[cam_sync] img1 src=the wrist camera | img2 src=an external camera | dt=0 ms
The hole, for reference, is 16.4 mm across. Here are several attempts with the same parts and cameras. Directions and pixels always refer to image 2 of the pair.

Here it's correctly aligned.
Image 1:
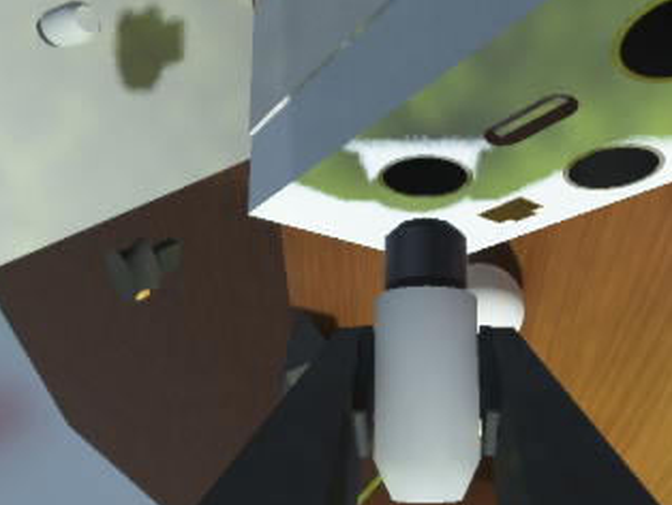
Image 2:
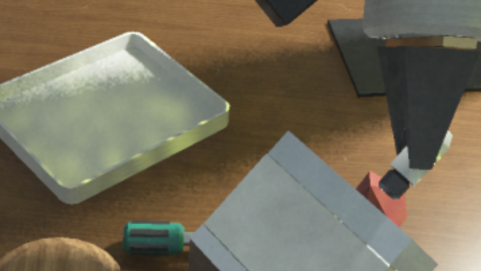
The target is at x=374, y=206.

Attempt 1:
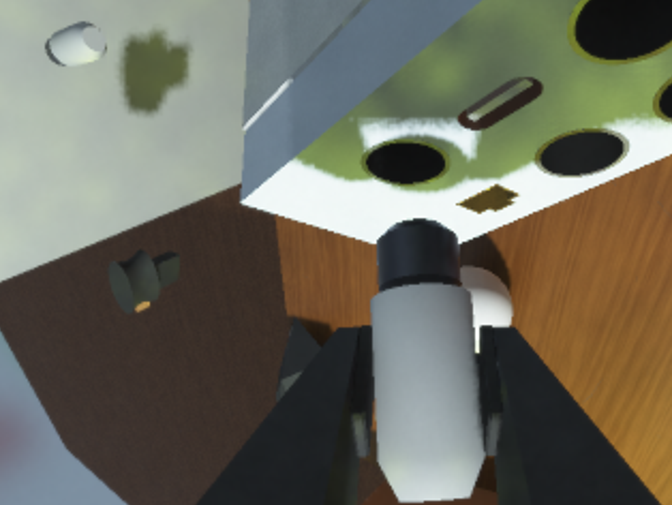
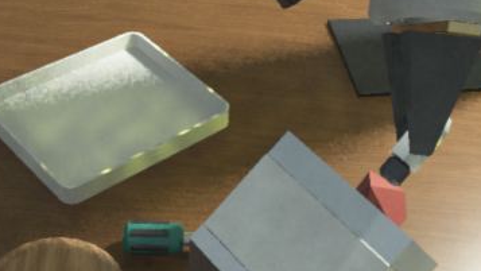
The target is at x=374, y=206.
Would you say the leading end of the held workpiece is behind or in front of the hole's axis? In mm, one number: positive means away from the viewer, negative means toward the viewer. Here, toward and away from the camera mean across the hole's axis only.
1
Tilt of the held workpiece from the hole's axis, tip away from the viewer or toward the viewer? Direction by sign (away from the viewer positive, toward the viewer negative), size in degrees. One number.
-3.3
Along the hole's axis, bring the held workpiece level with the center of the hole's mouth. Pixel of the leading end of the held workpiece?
x=367, y=201
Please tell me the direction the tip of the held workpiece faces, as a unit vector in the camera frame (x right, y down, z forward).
[-0.65, 0.76, -0.03]

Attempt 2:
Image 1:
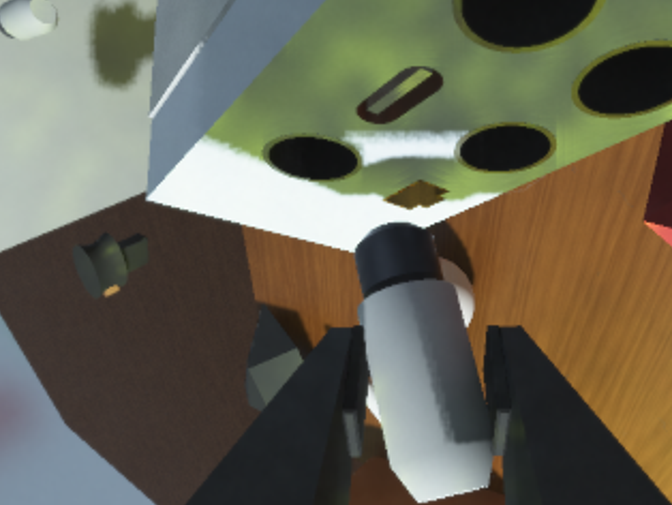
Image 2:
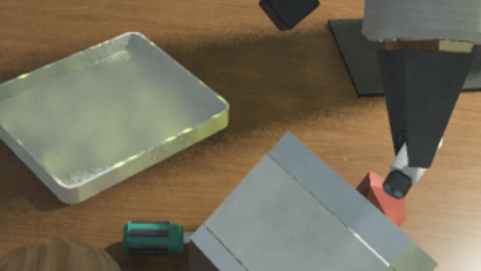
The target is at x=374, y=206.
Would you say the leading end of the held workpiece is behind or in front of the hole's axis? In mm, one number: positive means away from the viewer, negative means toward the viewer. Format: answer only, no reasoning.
15
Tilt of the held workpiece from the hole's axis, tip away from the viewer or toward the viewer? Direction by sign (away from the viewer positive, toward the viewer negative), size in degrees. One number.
-10.8
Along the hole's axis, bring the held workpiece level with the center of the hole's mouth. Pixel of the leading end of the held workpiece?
x=377, y=209
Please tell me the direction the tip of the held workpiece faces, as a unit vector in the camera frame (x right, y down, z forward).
[-0.55, 0.82, -0.18]
